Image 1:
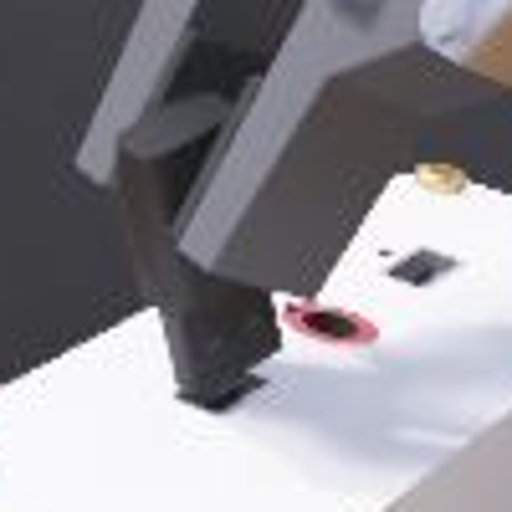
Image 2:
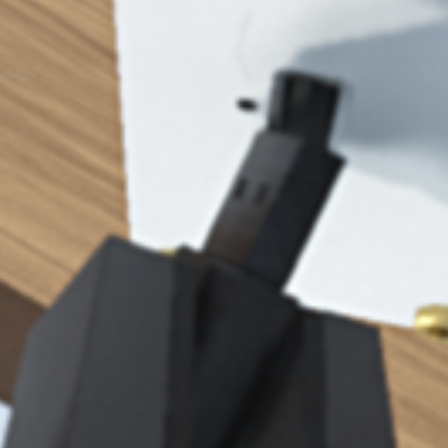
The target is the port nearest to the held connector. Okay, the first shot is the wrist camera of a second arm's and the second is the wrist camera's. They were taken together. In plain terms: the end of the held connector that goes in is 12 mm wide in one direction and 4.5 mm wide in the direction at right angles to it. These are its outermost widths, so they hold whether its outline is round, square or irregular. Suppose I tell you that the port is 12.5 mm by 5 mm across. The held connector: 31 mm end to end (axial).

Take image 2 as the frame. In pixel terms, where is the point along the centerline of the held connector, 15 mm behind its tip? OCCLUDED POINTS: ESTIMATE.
(225, 301)
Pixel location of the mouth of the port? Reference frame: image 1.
(225, 389)
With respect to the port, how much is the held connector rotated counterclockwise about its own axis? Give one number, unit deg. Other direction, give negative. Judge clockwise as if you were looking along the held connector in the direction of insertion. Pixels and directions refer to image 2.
-25.5
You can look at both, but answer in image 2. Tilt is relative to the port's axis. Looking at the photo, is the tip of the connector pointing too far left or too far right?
It's pointing too far right.
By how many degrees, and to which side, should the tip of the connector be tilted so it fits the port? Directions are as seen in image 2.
13.5° to the left
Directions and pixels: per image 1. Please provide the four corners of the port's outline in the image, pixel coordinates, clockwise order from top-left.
(178, 397), (231, 365), (270, 381), (218, 414)
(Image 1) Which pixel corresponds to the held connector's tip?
(230, 367)
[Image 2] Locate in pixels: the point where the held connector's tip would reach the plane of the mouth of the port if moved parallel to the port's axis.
(307, 115)
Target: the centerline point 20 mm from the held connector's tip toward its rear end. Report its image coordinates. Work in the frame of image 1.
(195, 215)
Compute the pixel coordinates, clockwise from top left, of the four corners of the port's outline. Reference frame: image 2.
(284, 73), (343, 85), (327, 154), (273, 142)
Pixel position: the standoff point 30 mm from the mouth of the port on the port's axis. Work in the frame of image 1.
(283, 133)
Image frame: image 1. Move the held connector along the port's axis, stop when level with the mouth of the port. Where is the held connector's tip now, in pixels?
(225, 389)
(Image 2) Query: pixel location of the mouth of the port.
(307, 115)
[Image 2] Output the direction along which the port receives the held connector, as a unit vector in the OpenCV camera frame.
[0.19, -0.88, 0.43]
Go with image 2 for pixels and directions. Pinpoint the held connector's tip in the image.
(301, 142)
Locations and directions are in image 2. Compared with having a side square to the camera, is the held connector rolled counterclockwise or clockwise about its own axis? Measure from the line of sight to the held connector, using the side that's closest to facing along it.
Clockwise
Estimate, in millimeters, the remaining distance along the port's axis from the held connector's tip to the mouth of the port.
2.7 mm
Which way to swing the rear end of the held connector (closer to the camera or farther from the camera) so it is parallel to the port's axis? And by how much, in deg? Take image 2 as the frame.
21.5° closer
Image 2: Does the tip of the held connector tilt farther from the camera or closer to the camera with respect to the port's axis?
Closer
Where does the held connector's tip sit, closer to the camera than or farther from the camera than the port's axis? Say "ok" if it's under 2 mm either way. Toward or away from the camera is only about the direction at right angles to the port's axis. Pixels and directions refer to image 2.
ok
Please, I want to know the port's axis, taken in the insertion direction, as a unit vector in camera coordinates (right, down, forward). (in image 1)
[-0.17, 0.87, 0.47]
